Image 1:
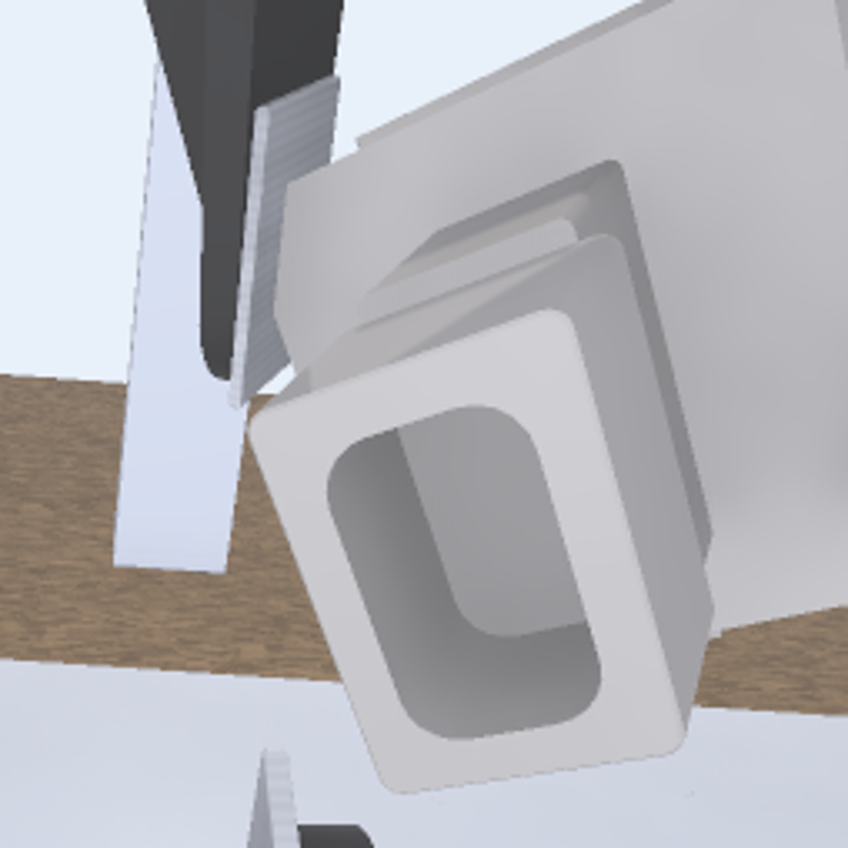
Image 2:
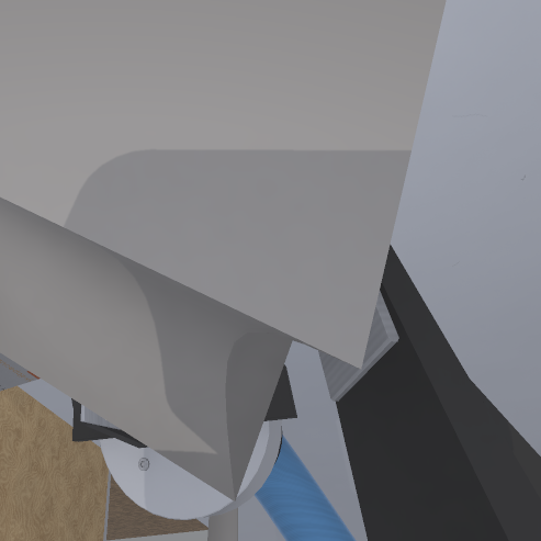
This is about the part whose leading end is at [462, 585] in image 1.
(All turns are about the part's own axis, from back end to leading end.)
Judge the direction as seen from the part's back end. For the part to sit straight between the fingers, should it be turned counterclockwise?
Yes
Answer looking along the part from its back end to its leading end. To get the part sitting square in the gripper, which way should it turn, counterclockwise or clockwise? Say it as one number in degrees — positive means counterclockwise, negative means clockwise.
28.7
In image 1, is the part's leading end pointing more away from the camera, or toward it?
Toward
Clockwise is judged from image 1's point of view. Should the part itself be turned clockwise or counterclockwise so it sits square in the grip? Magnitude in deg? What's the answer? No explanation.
Clockwise, 28.7°
